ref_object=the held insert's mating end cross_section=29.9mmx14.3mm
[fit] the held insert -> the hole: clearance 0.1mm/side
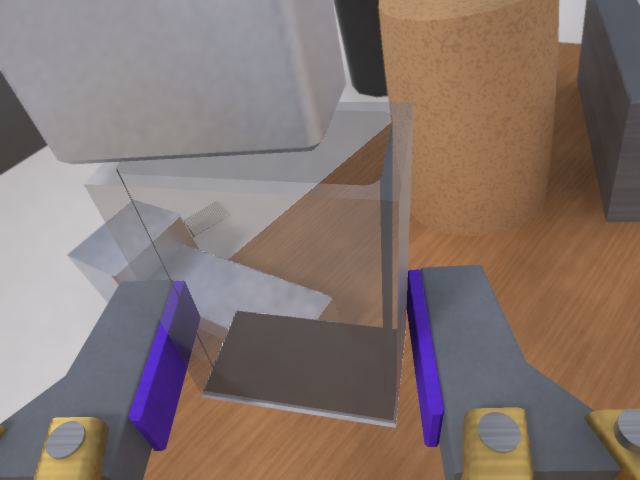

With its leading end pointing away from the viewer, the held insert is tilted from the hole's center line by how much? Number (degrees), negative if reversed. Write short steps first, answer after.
Leading end at (205, 127)
10 mm back along its center line: (169, 34)
If it were straight, that would be at (176, 35)
The difference has a component of 2.8 px away from the viewer
At about 3.61 px/mm, that's 2.8 / 3.61 = 0.8 mm
Its back end leans asin(0.8 / 10) = 5° that way, so its leading end points toward the viewer
Answer: -5

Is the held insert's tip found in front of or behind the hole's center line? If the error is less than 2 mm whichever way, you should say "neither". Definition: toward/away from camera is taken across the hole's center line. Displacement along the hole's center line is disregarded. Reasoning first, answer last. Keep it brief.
Leading end at (205, 127), hole at (256, 141)
Gap along the axis ≈ 3.3 mm
Pushed straight in, it lands at (213, 153)
Its miss has a component of 1.3 px toward the viewer
Scale that way ≈ 4.59 px/mm
Offset = 1.3 / 4.59 = 0.3 mm
Answer: neither

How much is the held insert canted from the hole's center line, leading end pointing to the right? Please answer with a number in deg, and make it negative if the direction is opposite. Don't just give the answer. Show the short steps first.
Leading end at (205, 127)
10 mm back along its center line: (169, 34)
If it were straight, that would be at (176, 35)
The difference has a component of 7.5 px to the left
At about 10.67 px/mm, that's 7.5 / 10.67 = 0.7 mm
Its back end leans asin(0.7 / 10) = 4° that way, so its leading end points to the right
Answer: 4

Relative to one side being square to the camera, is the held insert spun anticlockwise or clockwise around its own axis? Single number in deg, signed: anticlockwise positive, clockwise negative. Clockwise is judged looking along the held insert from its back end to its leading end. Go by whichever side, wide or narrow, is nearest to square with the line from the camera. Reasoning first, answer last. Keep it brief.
Across its leading end, its midline runs from (99, 135) to (328, 118)
Square to the camera, that would run from (78, 170) to (323, 87)
So it's rolled about 32° clockwise
Answer: -32
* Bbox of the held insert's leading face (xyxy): [69, 91, 339, 164]
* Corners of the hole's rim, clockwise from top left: (166, 108), (394, 111), (379, 186), (110, 173)
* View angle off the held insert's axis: 67 degrees
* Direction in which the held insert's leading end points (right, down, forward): [0.19, 0.75, 0.64]
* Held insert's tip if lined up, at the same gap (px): (250, 115)
